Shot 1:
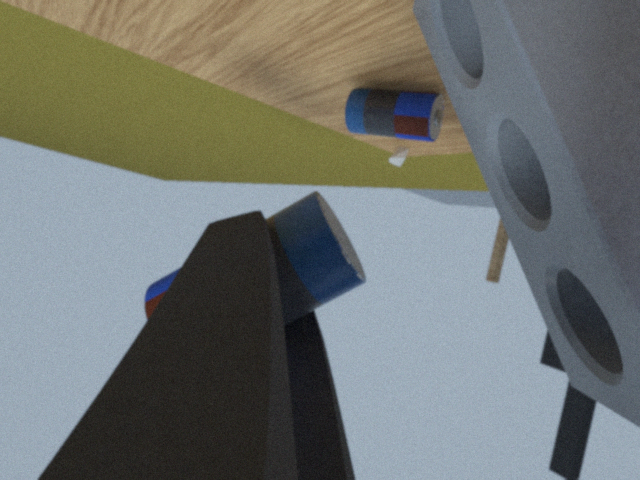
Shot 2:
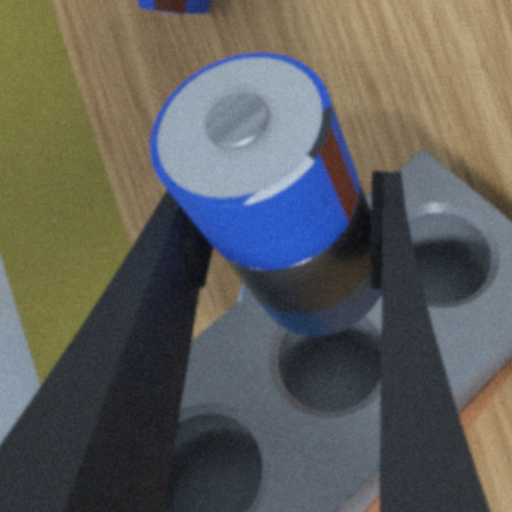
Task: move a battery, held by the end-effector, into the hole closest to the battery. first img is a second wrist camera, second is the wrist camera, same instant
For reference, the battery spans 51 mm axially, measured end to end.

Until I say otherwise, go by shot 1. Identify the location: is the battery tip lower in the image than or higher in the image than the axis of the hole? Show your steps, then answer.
Tip at [342, 235], hole at [516, 173]
Gap along the axis ≈ 44.8 mm
Pushed straight in, it lands at [513, 166]
Its miss has a component of 7.2 px toward the top of the picture
Scale that way ≈ 4.12 px/mm
Offset = 7.2 / 4.12 = 1.7 mm
Answer: Higher
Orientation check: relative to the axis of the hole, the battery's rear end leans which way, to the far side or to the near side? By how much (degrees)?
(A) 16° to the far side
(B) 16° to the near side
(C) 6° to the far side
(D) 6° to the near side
C
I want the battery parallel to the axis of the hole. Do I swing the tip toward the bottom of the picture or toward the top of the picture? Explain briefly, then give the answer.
Tip at [342, 235]
10 mm back along its center line: [307, 254]
If it were straight, that would be at [305, 250]
The difference has a component of 4.6 px toward the bottom of the picture
At about 3.99 px/mm, that's 4.6 / 3.99 = 1.2 mm
Its rear end leans asin(1.2 / 10) = 7° that way, so its tip points toward the top of the picture
Answer: Down
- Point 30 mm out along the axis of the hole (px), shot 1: [400, 219]
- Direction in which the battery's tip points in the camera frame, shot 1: [0.87, -0.48, -0.15]
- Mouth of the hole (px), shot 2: [331, 353]
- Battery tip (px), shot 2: [322, 271]
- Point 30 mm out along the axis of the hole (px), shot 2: [321, 307]
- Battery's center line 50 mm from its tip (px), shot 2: [238, 123]
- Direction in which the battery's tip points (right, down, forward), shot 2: [0.17, 0.54, 0.83]
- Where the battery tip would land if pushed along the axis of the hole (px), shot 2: [336, 348]
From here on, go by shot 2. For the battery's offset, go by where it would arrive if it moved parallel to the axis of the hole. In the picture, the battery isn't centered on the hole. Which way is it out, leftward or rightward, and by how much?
Rightward, 1.5 mm
